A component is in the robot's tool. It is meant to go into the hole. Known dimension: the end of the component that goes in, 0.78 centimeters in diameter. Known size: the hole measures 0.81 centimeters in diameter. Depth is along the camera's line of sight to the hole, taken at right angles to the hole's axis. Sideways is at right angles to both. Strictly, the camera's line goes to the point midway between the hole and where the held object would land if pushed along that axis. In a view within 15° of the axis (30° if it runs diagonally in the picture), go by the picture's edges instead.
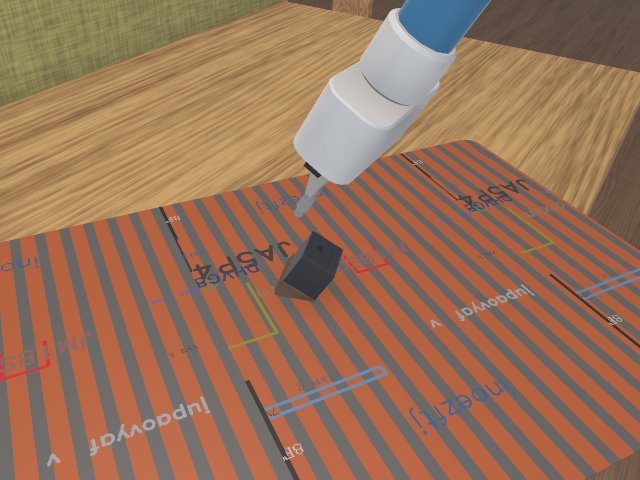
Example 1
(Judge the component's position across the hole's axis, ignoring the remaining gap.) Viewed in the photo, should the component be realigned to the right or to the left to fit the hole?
Right
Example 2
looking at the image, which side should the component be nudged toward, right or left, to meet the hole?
right
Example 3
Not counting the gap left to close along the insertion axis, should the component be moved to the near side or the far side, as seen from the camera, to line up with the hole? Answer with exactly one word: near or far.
near
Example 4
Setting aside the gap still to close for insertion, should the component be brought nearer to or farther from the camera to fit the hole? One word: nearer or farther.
nearer
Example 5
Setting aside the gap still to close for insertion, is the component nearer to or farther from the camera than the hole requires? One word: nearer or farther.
farther
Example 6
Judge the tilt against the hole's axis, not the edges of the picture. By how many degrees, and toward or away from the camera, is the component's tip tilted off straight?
6 degrees, away from the camera.
